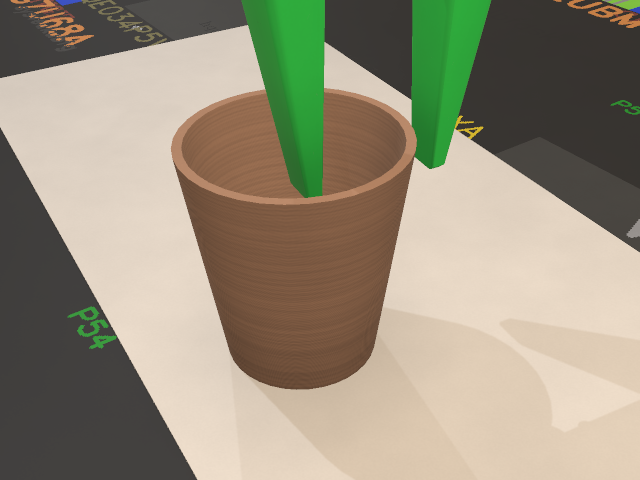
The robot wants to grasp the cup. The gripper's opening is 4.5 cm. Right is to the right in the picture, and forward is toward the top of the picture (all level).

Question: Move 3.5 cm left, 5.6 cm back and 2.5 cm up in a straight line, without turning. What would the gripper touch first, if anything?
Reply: The cup
